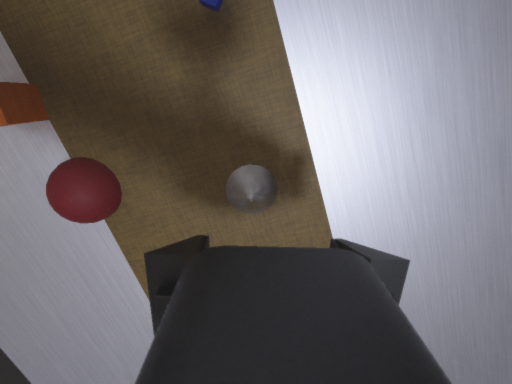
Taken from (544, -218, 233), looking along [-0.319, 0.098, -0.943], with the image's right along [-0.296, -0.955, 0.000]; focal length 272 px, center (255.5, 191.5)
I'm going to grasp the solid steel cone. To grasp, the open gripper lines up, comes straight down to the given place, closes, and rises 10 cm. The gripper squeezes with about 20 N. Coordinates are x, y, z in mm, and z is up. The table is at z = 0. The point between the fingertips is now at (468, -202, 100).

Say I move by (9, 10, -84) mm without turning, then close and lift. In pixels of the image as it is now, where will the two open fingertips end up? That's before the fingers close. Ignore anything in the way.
(210, 186) and (290, 188)

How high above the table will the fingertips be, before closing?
17 mm

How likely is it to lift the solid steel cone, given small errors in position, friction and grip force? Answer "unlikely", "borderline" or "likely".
unlikely

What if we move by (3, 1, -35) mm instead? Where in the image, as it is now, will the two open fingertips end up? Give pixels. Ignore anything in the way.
(214, 213) and (313, 216)

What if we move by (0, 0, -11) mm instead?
(212, 233) and (324, 236)

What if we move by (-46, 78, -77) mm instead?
(159, 265) and (233, 267)

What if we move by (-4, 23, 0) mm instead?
(174, 259) and (292, 261)

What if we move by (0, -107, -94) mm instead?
(345, 153) and (424, 155)

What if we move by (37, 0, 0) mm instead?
(184, 181) and (314, 185)

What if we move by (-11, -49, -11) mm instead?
(297, 227) and (410, 230)

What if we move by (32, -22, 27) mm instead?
(221, 197) and (381, 202)
